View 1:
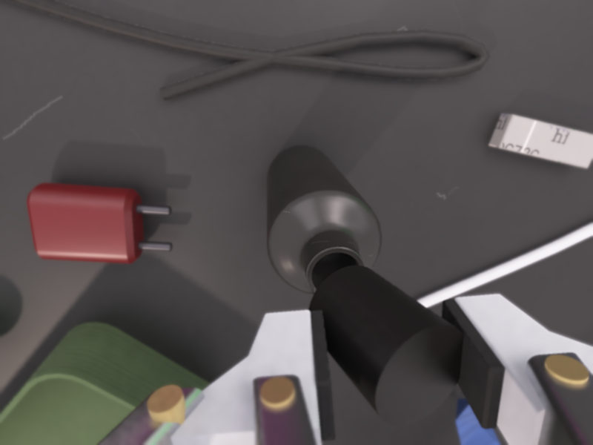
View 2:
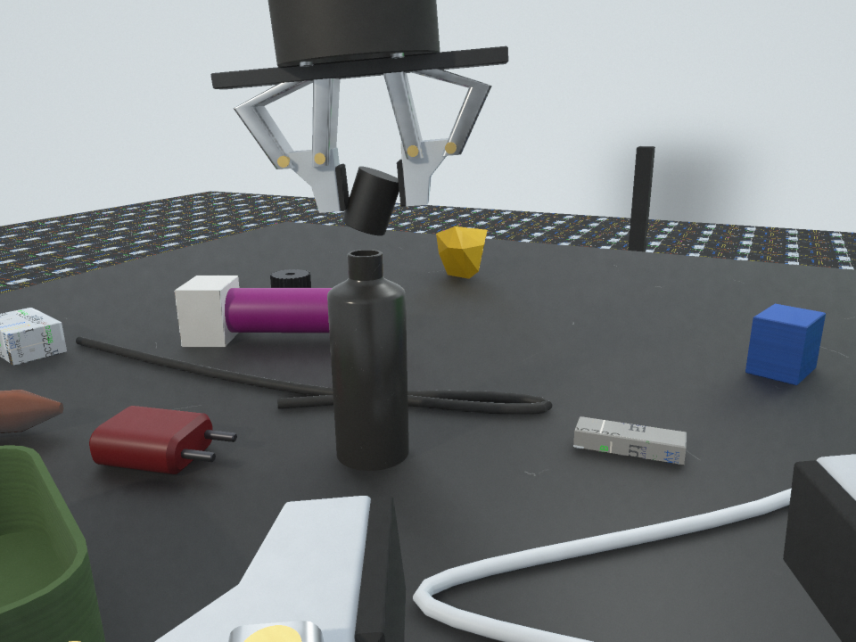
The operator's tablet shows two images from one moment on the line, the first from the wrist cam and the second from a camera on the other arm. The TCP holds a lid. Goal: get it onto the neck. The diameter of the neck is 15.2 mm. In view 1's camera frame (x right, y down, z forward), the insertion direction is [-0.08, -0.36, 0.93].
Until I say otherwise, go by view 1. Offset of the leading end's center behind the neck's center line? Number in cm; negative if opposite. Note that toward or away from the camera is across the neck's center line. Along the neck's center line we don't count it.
0.1
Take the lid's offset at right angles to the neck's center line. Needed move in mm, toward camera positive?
1 mm
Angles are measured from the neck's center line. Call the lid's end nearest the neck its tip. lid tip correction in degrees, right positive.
19.4
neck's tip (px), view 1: [336, 274]
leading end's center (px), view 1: [346, 304]
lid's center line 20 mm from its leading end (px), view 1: [408, 362]
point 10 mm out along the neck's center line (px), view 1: [344, 297]
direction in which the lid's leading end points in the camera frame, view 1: [-0.41, -0.29, 0.86]
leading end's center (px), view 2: [363, 227]
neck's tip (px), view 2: [364, 253]
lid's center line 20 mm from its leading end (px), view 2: [378, 182]
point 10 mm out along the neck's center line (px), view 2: [363, 230]
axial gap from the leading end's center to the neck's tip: 1.1 cm
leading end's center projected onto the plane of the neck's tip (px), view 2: [364, 253]
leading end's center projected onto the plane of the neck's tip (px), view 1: [336, 278]
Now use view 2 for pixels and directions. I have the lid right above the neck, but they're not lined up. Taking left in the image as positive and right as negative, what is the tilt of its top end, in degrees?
-19.8°
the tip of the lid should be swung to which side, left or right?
right
